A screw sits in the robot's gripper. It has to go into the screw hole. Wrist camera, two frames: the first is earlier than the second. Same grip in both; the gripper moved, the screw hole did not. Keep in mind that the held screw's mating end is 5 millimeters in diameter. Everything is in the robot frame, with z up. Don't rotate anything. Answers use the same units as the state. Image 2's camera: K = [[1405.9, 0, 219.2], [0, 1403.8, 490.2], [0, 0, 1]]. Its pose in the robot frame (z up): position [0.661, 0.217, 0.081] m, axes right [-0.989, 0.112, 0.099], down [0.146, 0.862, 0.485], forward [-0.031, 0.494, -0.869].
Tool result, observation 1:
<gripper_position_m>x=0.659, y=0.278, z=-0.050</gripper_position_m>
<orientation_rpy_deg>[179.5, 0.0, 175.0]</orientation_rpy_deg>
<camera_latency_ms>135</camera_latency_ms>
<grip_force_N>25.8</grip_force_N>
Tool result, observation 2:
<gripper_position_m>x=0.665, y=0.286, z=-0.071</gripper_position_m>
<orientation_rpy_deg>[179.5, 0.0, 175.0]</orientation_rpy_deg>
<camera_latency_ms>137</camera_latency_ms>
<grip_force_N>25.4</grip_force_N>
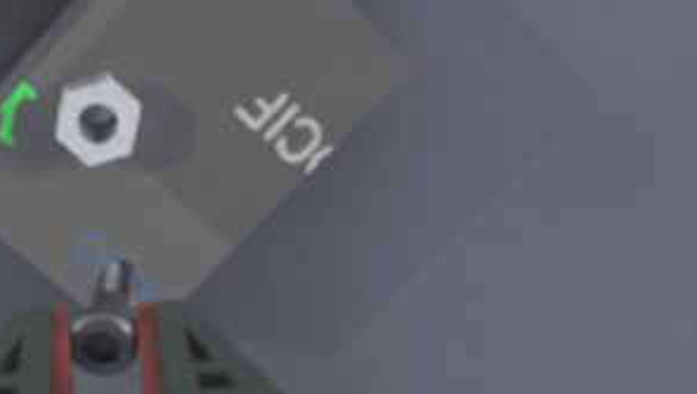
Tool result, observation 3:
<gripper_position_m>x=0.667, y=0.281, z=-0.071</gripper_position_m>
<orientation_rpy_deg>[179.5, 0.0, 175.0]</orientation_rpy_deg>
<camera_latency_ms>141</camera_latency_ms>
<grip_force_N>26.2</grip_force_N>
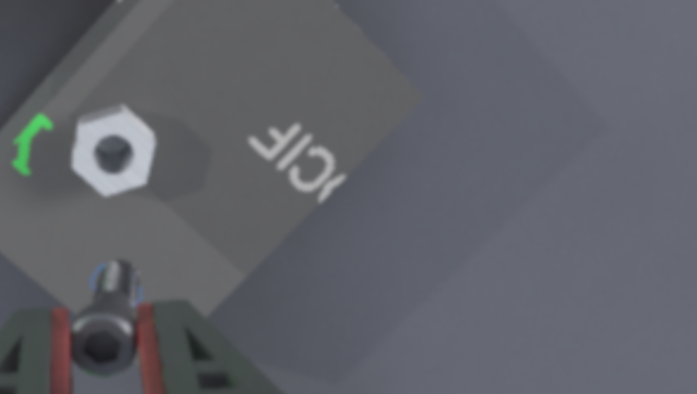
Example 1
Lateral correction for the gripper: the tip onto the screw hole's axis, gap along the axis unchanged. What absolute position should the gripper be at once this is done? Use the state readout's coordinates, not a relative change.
x=0.666, y=0.281, z=-0.071
